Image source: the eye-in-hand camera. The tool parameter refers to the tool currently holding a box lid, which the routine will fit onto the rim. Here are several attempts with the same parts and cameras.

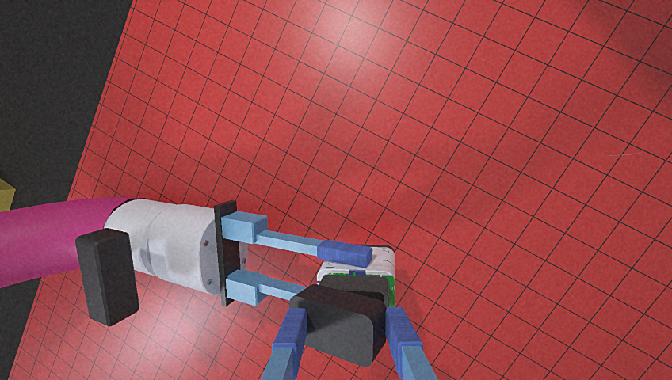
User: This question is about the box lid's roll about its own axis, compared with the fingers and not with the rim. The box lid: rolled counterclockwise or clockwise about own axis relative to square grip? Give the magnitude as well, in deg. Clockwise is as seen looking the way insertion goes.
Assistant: 2° clockwise
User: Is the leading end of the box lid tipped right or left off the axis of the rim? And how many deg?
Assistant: 19° right
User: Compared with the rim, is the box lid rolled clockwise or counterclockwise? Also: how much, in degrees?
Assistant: 2° clockwise
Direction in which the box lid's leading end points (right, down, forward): [0.49, -0.08, 0.87]

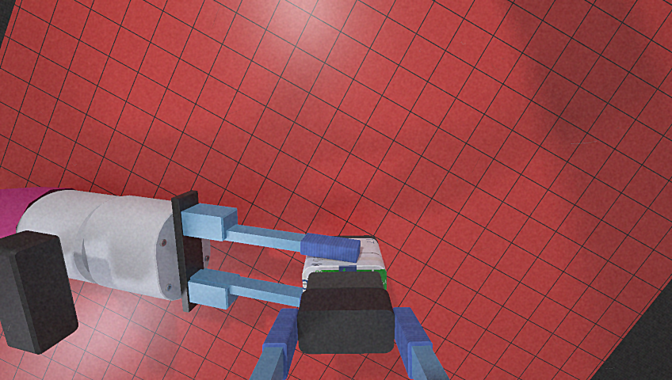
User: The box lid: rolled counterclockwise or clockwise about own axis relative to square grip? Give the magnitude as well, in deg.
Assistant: 0°
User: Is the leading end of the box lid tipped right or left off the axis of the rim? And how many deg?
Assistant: 0°
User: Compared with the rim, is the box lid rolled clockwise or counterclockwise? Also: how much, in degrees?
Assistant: 0°
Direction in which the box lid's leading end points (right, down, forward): [0.01, -0.26, 0.97]

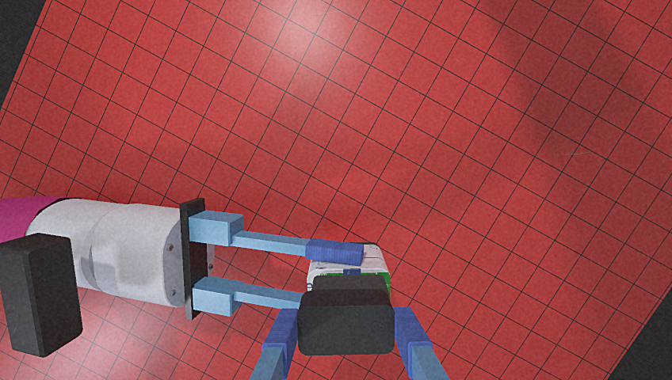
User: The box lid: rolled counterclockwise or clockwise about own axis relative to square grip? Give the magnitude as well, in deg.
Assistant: 0°
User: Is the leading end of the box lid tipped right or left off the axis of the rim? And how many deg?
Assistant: 1° left
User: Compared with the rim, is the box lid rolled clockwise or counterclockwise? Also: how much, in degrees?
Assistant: 0°
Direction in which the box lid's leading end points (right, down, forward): [0.00, -0.09, 1.00]
